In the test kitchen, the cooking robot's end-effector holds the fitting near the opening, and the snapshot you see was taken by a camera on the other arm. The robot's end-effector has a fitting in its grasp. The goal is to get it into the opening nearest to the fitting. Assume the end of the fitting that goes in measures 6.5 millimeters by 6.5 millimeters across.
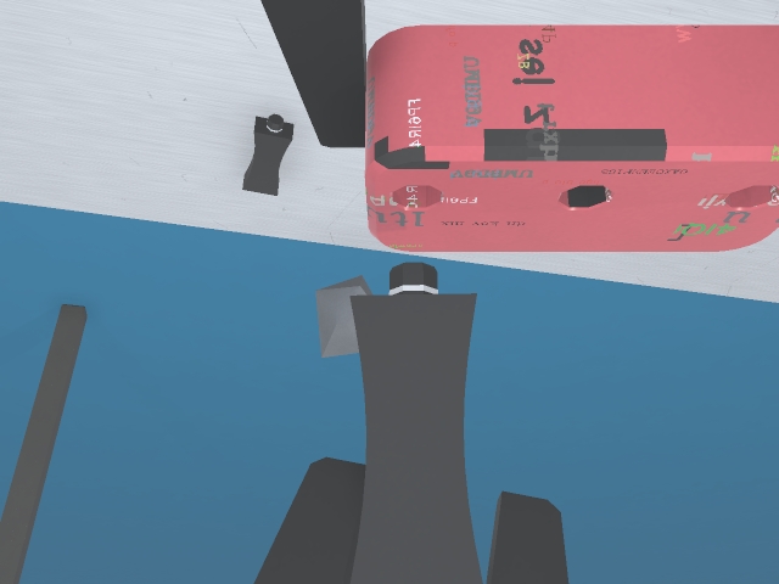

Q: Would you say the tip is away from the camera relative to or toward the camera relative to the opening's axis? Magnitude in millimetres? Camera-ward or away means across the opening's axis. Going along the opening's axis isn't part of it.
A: away, 2 mm

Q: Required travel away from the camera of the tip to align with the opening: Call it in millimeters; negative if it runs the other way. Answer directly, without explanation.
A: -2

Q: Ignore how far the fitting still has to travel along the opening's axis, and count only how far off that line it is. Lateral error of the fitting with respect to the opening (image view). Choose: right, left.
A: Left

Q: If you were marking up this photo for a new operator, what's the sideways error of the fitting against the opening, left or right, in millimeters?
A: Left, 1 mm
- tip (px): (413, 270)
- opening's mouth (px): (417, 198)
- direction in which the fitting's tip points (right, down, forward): [0.00, -0.93, 0.36]
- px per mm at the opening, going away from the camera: 3.3
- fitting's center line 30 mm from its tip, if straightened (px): (416, 495)
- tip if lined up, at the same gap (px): (418, 265)
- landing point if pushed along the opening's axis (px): (412, 204)
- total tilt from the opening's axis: 0°
